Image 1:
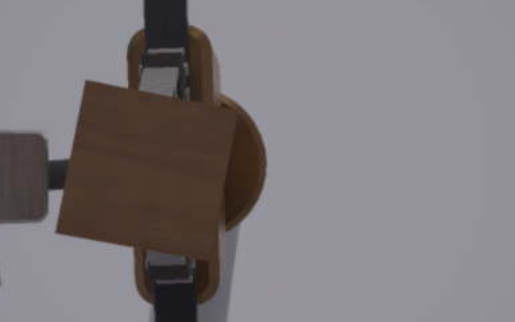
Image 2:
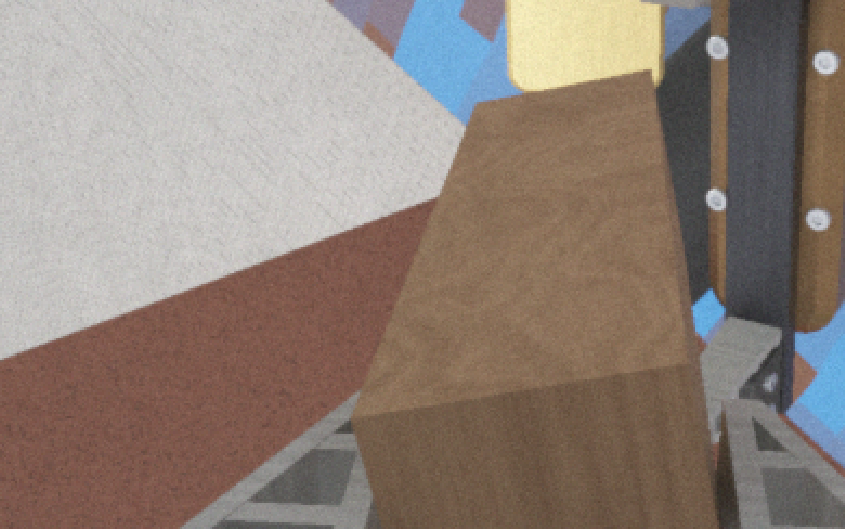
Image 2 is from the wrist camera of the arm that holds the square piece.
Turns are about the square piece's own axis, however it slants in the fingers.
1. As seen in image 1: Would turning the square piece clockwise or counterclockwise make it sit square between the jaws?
counterclockwise
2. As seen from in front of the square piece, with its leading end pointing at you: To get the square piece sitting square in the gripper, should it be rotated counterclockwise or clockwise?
counterclockwise
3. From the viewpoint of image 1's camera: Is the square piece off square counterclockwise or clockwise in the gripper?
clockwise
